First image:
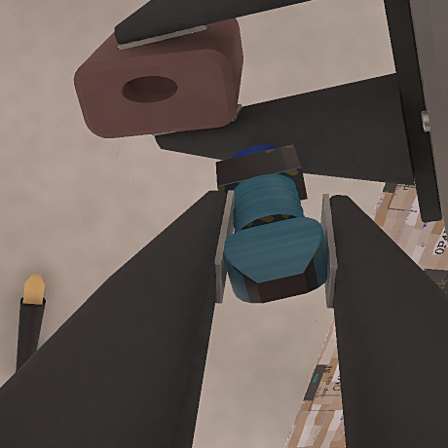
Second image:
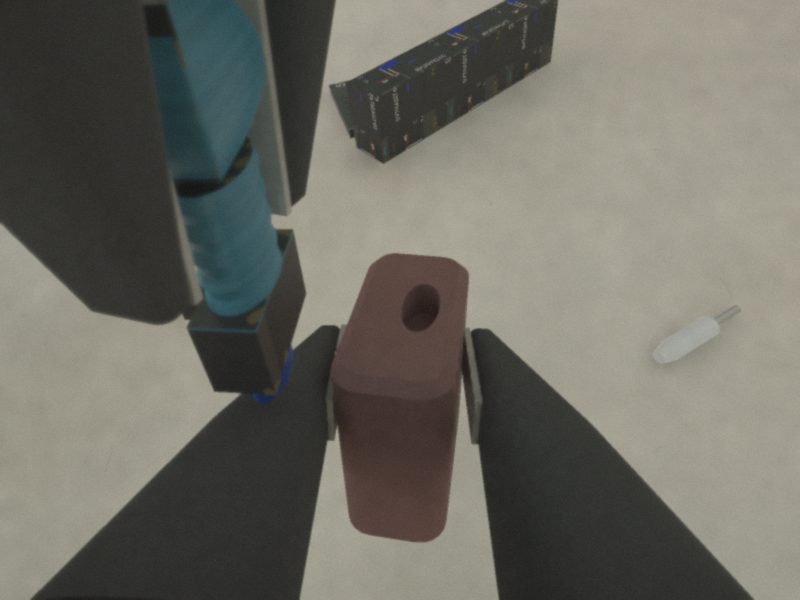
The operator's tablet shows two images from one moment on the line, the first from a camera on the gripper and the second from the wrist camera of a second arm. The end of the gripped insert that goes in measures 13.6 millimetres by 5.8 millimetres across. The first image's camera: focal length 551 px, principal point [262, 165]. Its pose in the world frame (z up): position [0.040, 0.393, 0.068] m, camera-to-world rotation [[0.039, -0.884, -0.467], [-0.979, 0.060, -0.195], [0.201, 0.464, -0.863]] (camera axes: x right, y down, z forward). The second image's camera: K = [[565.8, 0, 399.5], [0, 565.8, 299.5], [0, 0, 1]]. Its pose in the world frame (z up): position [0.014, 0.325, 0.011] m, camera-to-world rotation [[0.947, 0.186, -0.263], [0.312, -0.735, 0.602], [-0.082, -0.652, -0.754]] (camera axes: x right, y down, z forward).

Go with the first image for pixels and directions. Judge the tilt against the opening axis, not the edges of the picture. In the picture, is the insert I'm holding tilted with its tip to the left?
Yes
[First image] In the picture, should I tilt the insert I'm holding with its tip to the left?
No
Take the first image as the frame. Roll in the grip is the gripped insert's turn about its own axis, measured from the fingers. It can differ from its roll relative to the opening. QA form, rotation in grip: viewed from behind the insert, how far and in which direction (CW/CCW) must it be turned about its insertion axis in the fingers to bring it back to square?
12° CW
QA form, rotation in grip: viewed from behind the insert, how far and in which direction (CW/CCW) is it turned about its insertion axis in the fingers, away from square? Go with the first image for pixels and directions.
12° CCW
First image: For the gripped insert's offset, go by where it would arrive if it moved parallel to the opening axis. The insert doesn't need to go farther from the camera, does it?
No, it doesn't.
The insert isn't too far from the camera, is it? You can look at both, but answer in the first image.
Yes, it is.
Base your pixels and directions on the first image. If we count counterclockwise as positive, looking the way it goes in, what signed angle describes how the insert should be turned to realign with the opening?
-5°
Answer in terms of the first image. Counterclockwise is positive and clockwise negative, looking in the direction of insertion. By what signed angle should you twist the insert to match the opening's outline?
-5°
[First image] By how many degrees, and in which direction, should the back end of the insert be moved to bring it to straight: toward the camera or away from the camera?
2°, away from the camera
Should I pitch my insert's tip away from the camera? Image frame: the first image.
No.
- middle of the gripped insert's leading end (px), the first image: [255, 155]
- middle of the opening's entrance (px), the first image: [149, 89]
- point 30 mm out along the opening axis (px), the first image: [122, 136]
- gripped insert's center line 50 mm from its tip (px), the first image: [278, 268]
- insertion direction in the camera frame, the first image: [0.01, -0.47, 0.88]
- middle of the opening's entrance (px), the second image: [420, 306]
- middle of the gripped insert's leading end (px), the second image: [273, 371]
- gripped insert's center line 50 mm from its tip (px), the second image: [178, 53]
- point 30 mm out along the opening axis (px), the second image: [422, 163]
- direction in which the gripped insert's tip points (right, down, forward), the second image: [0.04, 0.72, 0.69]
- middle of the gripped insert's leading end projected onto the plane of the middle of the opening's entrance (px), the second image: [278, 391]
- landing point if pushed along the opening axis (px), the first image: [255, 147]
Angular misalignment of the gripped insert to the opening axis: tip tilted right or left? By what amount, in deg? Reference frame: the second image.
right, 2°
